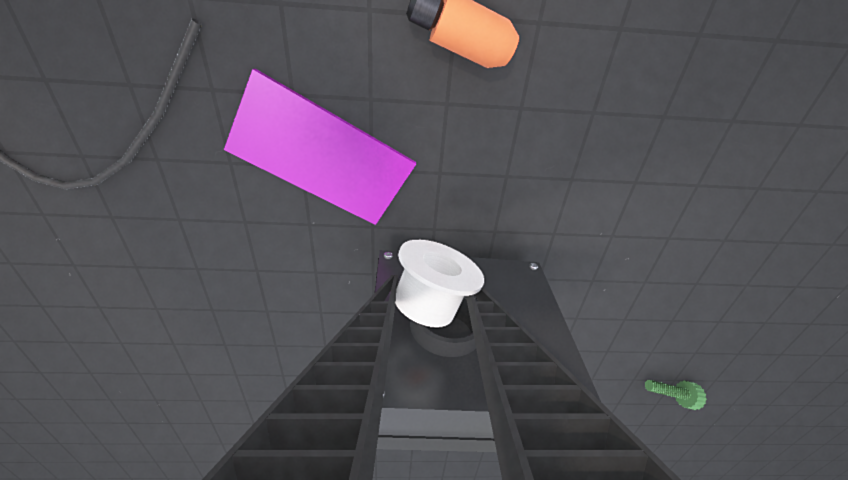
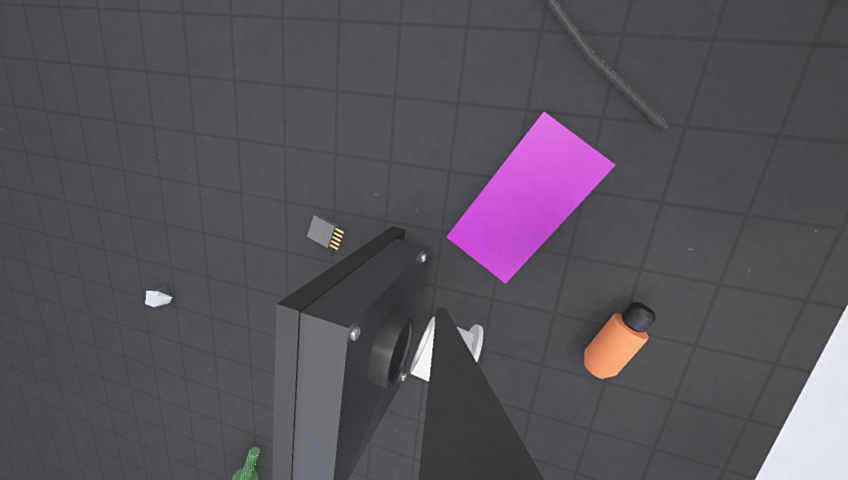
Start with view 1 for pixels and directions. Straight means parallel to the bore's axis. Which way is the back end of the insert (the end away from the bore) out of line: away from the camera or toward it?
Away from the camera

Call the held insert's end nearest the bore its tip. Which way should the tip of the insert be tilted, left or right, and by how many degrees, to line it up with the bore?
Right, 12 degrees

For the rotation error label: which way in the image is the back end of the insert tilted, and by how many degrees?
Right, 12°

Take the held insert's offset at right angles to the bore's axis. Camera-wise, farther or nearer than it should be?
Nearer

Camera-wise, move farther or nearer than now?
Farther

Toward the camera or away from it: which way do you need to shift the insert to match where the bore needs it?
Away

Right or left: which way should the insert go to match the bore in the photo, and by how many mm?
Right, 12.4 mm
